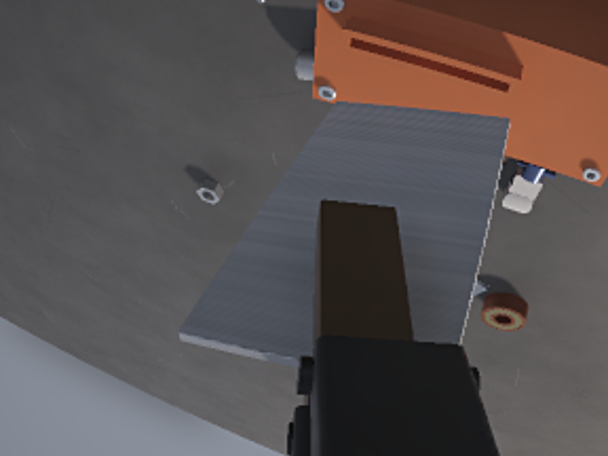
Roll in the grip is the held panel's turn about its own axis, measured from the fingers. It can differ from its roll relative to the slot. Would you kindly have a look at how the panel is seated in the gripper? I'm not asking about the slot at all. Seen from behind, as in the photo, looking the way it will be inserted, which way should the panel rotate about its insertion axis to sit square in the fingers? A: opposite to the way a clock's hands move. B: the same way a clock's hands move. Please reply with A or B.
B
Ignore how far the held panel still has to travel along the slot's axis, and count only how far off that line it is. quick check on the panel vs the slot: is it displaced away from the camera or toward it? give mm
toward the camera, 2.5 mm
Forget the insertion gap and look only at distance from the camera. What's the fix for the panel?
Move it away from the camera.
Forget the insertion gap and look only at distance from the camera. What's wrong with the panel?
Too close to the camera.
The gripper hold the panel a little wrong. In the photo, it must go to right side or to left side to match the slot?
Left side
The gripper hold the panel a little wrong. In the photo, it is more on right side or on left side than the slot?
Right side
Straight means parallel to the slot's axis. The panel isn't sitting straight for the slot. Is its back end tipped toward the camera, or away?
Toward
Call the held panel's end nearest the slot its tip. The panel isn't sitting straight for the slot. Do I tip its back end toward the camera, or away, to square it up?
Away
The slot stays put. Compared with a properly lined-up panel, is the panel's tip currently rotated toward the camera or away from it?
The tip is rotated 15.2° away from the camera.
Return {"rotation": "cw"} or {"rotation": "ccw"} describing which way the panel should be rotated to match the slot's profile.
{"rotation": "cw"}
